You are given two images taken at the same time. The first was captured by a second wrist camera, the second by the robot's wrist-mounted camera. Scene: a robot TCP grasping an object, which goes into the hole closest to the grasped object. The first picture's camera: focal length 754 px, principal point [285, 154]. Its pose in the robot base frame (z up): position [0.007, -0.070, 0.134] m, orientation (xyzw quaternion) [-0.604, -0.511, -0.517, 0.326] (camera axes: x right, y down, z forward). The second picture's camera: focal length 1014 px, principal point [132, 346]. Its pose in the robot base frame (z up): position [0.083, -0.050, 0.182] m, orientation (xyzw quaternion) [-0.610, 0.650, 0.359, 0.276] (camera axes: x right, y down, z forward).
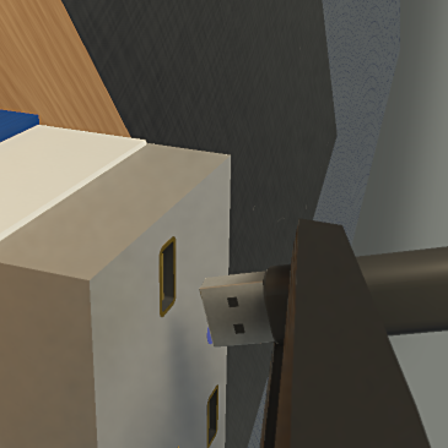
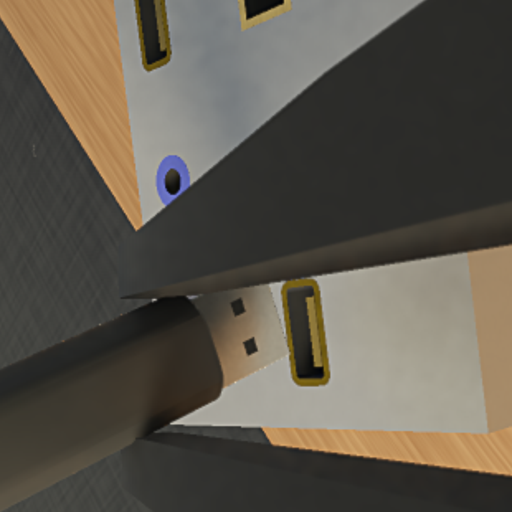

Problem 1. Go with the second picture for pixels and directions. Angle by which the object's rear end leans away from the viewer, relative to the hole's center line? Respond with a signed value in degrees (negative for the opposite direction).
8

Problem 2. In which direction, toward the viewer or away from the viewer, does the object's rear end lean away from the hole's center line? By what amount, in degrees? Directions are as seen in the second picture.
8° away

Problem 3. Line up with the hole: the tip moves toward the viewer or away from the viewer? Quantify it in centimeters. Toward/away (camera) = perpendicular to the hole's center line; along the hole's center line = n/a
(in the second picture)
0.33 cm away

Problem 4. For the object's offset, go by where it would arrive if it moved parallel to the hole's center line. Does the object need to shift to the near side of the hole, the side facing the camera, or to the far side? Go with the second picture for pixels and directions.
far

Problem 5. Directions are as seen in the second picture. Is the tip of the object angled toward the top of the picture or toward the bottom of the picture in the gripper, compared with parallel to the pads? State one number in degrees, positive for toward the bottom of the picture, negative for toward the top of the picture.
-22
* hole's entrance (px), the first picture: [167, 276]
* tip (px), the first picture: [209, 312]
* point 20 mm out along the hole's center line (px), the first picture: [269, 296]
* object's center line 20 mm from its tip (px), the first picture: [316, 301]
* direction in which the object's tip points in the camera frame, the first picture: [-0.97, 0.14, 0.21]
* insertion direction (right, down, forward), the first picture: [-0.96, -0.14, 0.25]
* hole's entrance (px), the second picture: [305, 332]
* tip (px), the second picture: [267, 311]
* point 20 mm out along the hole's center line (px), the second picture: [194, 352]
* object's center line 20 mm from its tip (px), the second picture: [143, 370]
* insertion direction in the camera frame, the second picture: [0.80, -0.13, 0.59]
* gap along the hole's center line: 0.95 cm
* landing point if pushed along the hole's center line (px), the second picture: [318, 303]
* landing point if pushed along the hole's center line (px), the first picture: [160, 302]
